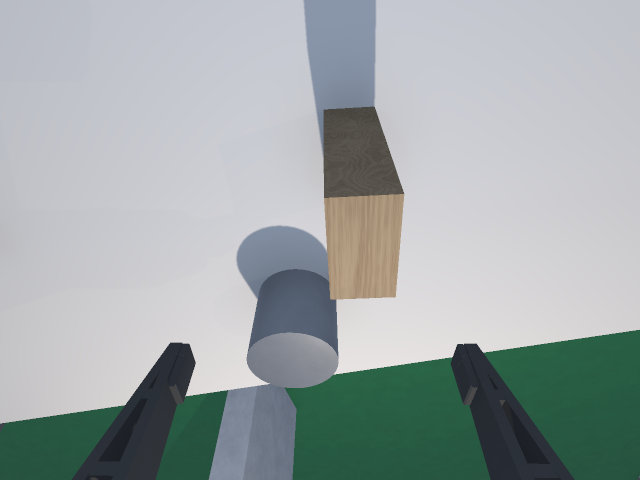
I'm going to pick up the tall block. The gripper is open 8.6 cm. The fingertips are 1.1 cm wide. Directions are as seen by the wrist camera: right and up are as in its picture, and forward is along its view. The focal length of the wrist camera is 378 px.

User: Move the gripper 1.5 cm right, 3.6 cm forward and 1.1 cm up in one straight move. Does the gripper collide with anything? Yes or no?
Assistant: No

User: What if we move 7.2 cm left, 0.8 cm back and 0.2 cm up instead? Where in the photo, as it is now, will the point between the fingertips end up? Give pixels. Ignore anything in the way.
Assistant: (91, 353)

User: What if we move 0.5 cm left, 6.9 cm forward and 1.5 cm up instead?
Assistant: (312, 284)

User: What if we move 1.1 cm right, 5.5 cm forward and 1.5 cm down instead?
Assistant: (344, 350)

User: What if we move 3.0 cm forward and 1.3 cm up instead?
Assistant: (322, 298)
